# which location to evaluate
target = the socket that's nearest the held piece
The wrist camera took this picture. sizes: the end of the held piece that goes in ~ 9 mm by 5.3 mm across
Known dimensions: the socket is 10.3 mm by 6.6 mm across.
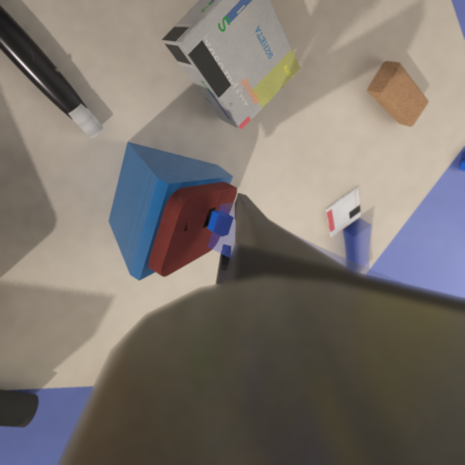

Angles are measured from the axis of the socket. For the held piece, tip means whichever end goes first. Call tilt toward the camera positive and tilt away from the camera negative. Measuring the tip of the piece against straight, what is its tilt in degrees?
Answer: -10°
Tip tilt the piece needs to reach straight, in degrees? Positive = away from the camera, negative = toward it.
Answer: -10°
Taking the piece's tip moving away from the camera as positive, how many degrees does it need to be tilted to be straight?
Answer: -10°
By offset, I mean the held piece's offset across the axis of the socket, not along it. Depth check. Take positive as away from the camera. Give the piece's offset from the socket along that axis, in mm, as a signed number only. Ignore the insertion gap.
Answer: -4.7
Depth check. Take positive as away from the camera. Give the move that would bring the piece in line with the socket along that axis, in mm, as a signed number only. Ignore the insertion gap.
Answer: +4.7
